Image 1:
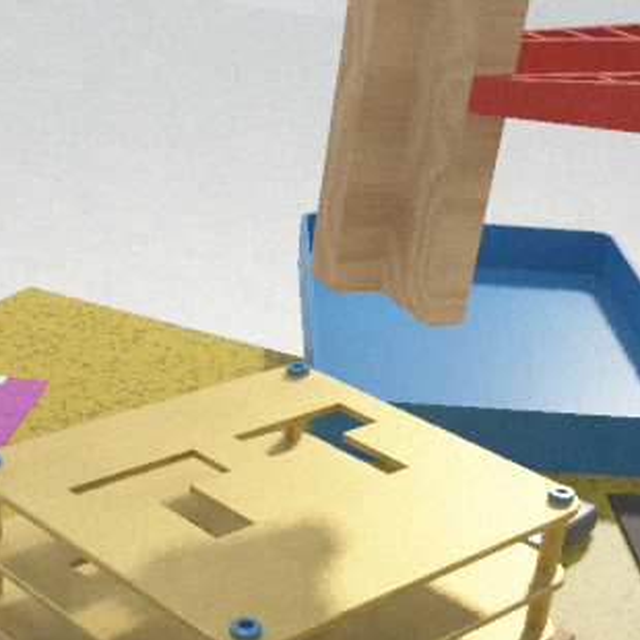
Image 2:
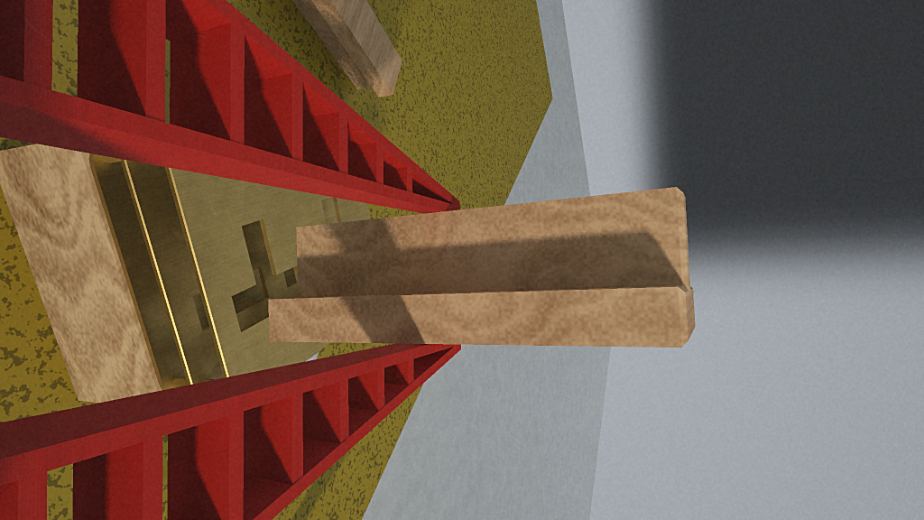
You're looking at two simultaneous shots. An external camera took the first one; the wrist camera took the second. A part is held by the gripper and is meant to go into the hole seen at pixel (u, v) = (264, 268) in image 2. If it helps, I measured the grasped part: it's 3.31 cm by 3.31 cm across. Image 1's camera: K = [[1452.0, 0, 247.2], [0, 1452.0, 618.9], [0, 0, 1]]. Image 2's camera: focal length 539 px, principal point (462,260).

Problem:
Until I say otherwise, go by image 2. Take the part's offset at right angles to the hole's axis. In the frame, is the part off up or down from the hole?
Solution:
down

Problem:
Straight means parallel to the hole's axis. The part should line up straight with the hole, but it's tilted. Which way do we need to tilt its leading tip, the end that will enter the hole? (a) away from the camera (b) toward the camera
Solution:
b

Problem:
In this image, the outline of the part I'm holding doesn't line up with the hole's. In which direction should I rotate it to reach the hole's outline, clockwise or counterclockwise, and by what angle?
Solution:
Counterclockwise, 18°.

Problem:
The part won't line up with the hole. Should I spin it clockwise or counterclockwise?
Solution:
Spin it 18° counterclockwise.

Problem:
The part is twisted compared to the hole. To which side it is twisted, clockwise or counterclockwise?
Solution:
Clockwise

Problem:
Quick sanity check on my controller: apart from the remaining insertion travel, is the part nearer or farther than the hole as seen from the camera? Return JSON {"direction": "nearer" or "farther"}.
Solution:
{"direction": "nearer"}

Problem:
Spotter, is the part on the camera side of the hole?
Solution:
Yes

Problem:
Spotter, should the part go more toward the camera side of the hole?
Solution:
No
